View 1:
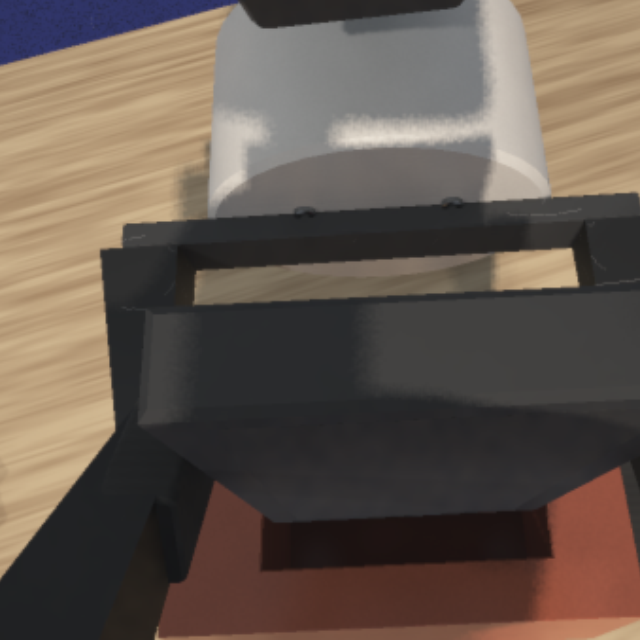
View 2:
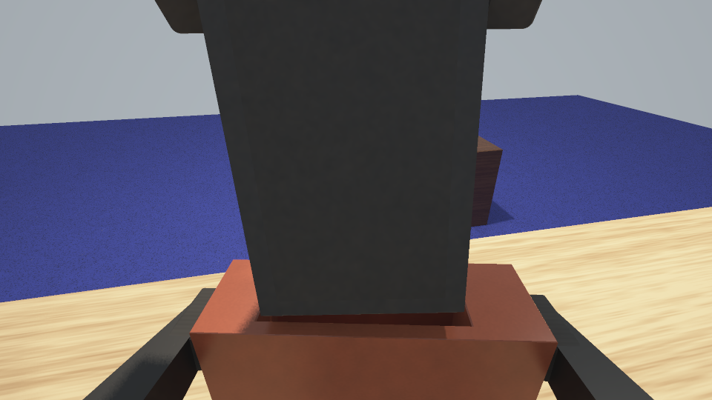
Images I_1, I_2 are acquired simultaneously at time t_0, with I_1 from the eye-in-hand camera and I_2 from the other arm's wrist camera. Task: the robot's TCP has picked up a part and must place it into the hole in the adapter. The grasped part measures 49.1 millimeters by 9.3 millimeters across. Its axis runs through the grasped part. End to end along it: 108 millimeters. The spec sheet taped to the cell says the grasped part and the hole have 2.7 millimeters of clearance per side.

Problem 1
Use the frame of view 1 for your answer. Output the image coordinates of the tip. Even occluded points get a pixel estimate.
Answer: (403, 489)

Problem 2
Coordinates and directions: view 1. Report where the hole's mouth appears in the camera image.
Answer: (403, 520)

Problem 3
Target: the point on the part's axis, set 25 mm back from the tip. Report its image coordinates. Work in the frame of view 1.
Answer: (408, 473)

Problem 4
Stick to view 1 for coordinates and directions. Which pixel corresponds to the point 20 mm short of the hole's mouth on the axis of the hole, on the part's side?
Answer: (401, 499)

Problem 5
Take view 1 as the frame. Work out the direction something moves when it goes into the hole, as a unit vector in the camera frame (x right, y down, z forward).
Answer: [0.07, 0.56, 0.83]

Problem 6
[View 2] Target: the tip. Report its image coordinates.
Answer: (361, 304)

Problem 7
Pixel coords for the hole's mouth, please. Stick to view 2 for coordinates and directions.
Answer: (363, 301)

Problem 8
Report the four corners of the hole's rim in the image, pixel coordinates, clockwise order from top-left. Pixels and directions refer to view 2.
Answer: (271, 281), (458, 284), (472, 325), (256, 320)

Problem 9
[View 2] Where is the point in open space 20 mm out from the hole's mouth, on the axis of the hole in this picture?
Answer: (363, 240)

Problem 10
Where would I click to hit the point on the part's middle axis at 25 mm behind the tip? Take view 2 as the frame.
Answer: (355, 214)

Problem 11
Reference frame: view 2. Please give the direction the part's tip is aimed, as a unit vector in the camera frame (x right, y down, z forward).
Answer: [0.06, 0.93, 0.37]

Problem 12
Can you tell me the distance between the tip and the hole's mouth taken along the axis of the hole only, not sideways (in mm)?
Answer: 4

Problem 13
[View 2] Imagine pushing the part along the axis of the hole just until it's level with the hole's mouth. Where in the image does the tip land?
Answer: (361, 314)

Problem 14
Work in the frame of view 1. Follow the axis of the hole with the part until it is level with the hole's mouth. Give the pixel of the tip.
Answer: (404, 493)

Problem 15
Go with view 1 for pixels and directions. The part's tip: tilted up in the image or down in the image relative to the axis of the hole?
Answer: Up

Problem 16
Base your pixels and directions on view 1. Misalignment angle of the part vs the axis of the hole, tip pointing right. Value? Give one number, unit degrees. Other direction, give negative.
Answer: -3

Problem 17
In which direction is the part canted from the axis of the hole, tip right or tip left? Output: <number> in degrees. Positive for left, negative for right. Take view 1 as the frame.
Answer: 3

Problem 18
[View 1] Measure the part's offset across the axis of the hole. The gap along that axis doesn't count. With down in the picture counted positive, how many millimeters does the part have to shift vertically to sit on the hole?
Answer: 5 mm

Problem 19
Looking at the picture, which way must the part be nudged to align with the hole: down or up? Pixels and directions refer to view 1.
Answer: Down

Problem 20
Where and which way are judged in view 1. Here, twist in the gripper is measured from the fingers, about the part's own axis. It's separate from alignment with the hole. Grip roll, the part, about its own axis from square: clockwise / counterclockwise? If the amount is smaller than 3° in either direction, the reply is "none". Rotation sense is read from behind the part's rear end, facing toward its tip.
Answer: Counterclockwise

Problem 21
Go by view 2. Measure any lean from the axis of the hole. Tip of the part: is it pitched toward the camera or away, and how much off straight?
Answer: Toward, 6°
